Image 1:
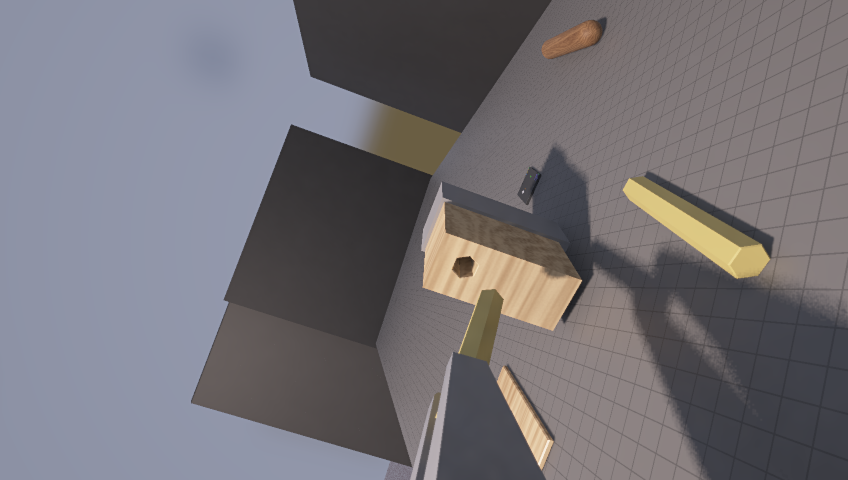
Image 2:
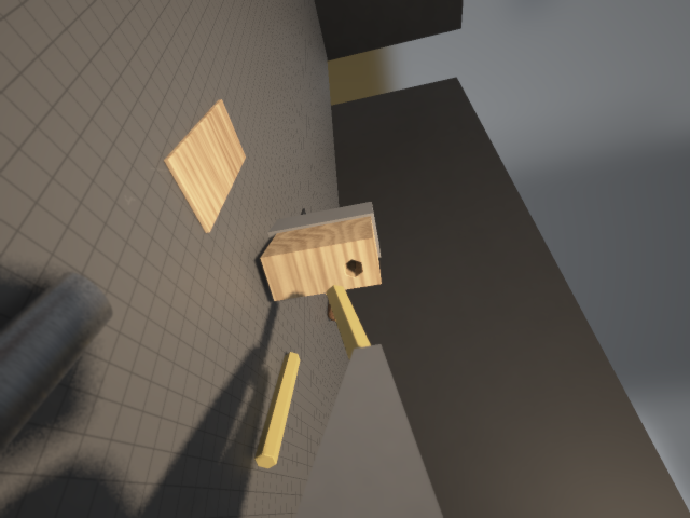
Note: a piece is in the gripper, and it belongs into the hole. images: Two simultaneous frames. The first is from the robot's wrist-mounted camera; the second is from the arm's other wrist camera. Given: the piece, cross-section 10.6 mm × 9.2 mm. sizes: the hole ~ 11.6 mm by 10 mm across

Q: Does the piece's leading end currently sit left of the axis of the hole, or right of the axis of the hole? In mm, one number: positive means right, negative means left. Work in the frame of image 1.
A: 8

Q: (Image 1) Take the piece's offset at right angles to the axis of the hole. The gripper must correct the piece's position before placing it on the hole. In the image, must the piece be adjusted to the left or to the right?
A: To the left

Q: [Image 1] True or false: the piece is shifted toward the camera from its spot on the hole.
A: False

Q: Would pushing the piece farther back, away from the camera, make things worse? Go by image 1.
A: Yes

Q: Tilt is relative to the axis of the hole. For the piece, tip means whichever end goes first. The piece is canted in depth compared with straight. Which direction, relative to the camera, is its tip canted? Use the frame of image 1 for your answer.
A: Away from the camera

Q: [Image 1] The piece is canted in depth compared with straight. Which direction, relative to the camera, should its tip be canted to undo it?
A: Toward the camera

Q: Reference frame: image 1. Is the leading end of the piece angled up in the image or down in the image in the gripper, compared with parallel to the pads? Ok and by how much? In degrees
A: Down, 2 degrees
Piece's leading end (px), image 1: (490, 299)
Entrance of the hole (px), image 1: (465, 267)
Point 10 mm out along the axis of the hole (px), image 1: (466, 278)
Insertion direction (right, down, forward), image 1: [0.04, -0.40, 0.92]
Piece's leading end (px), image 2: (335, 293)
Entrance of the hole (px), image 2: (353, 268)
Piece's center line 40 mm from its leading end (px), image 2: (354, 338)
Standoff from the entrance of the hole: 24 mm
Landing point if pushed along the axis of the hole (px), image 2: (338, 272)
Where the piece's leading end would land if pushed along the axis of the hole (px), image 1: (484, 271)

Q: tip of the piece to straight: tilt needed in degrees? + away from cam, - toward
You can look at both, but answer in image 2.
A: -3°

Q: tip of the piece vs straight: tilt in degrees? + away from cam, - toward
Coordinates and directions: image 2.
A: +3°
